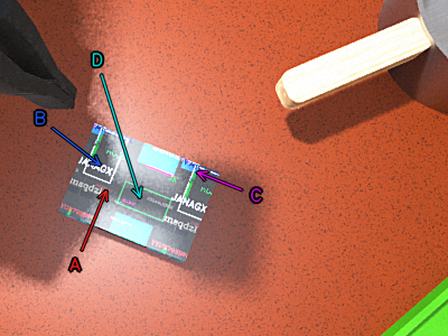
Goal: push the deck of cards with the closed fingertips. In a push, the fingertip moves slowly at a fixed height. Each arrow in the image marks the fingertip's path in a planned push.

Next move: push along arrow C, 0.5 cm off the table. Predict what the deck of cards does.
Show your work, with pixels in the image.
The push goes from (241, 190) to (197, 172).
In the image, it goes mostly left.
The center of mass is at (139, 194).
The push's line passes above the center of mass.
Pushing left, above the center of mass, turns it counterclockwise.
Answer: It slides, and turns counterclockwise by about 20° (seen from above).
